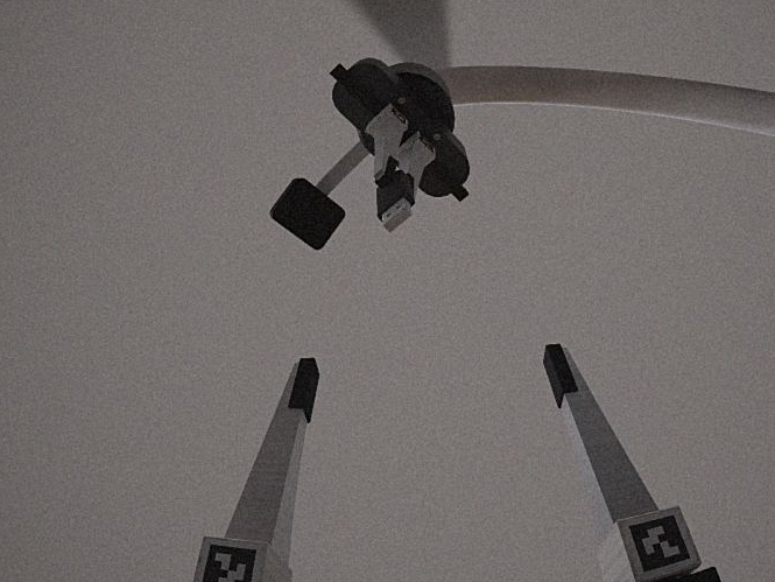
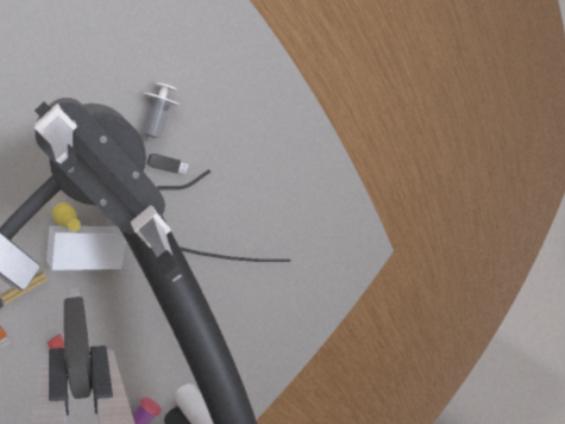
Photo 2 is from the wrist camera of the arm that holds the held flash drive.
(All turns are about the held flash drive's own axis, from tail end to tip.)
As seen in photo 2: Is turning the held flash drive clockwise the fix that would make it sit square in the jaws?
yes
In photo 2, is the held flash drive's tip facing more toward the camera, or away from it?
away
